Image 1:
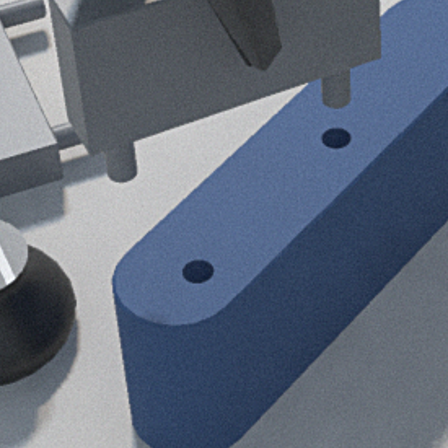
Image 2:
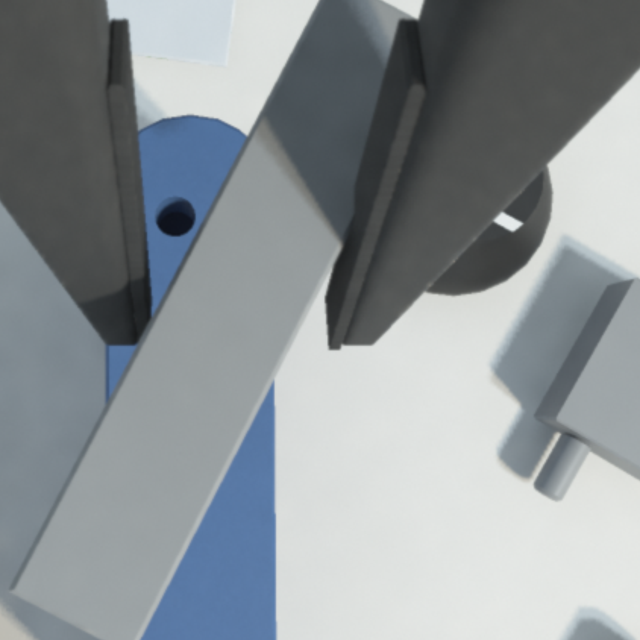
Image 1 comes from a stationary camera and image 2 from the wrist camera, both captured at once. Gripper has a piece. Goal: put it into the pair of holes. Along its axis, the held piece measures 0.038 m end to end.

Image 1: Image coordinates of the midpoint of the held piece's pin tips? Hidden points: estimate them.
(231, 137)
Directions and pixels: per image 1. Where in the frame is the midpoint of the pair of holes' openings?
(269, 202)
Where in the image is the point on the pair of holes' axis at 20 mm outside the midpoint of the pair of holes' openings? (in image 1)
(264, 122)
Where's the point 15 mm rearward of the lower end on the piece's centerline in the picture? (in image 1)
(225, 71)
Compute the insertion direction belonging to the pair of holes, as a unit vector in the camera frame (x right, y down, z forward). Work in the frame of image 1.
[-0.02, 0.68, 0.73]
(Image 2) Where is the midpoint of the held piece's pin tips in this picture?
(208, 327)
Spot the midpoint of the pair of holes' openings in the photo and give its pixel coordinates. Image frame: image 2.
(175, 364)
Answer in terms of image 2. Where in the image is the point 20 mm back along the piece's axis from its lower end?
(219, 318)
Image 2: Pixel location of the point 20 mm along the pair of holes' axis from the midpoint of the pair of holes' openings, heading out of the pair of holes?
(171, 359)
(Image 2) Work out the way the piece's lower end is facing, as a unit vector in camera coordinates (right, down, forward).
[-0.04, 0.05, 1.00]
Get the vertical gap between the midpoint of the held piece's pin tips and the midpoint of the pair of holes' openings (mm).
17.1
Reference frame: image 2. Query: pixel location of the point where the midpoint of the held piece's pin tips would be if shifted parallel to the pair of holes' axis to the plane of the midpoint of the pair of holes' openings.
(206, 335)
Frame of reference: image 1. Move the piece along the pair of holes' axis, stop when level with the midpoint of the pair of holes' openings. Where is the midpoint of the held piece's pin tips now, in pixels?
(237, 205)
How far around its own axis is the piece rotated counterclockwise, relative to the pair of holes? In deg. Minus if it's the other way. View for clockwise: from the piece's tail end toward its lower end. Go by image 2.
-27.6
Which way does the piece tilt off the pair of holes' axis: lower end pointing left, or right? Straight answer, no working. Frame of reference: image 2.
left
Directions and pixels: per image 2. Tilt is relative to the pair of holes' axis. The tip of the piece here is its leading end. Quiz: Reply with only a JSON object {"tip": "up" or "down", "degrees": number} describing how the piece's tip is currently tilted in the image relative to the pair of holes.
{"tip": "up", "degrees": 1.5}
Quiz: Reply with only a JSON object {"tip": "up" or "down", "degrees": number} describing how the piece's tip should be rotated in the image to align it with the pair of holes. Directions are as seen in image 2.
{"tip": "down", "degrees": 1.5}
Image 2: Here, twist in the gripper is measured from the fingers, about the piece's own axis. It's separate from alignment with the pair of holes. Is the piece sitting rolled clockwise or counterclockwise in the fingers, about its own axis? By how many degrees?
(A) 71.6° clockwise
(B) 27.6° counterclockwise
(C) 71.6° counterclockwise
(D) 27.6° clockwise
D
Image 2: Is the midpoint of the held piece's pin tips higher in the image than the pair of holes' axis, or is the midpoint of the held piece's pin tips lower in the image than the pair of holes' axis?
higher
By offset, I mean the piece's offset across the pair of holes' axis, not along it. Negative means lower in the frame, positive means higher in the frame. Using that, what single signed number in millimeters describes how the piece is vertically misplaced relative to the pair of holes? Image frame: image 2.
+3.9 mm
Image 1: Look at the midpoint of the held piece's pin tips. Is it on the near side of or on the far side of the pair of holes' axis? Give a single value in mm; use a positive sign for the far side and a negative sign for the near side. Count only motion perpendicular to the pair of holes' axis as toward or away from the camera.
-0.2
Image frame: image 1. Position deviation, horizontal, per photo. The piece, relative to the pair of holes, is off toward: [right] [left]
Left
